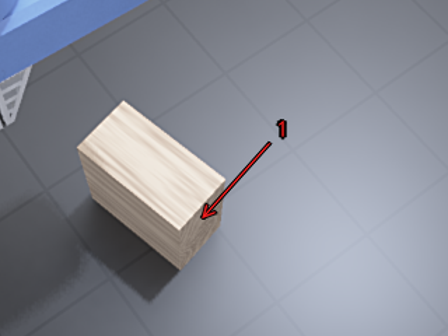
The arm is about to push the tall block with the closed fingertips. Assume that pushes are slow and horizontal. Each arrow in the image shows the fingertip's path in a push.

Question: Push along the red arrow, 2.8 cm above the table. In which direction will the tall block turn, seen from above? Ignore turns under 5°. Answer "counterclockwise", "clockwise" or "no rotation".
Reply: clockwise
